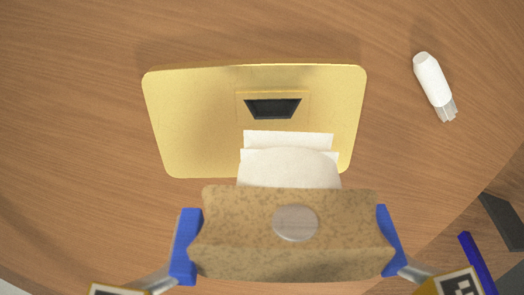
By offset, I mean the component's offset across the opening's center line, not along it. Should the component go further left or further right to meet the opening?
left
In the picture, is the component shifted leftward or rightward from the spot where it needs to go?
It's shifted rightward.
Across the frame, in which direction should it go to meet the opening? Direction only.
left
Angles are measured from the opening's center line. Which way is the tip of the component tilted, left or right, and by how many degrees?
Right, 4 degrees
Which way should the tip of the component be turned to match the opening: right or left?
Left
